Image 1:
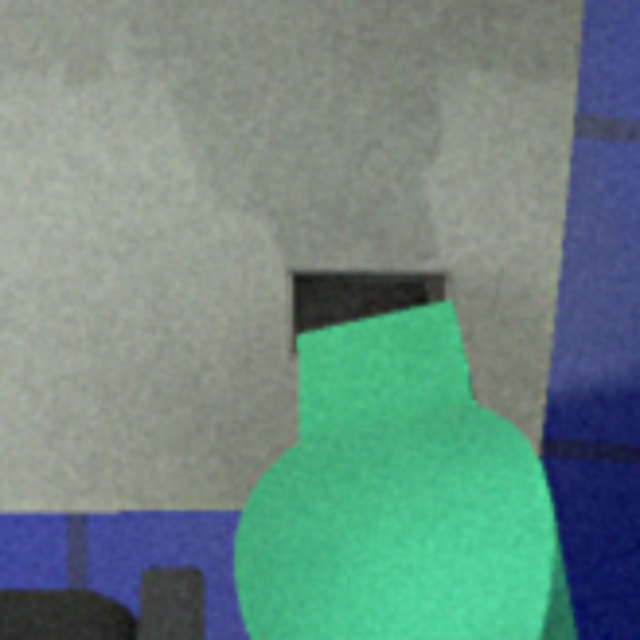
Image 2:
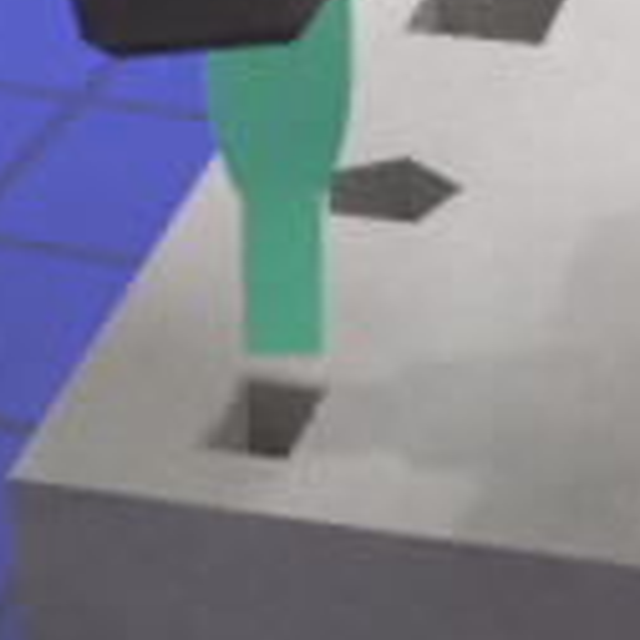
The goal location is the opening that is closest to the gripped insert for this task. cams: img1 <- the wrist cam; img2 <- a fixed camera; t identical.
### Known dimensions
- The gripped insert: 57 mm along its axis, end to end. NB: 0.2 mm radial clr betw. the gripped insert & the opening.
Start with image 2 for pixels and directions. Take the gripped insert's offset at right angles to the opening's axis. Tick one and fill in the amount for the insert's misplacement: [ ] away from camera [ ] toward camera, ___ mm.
Toward camera, 0.7 mm

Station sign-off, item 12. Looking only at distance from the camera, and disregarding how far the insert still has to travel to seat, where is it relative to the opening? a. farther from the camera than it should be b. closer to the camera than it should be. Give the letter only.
b

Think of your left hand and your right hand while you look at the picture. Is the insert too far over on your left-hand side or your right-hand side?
It's too far over on the right-hand side.

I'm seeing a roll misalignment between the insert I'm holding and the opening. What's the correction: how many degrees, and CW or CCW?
15.4° CW

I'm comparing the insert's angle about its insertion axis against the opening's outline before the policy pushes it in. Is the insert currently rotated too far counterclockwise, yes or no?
Yes.
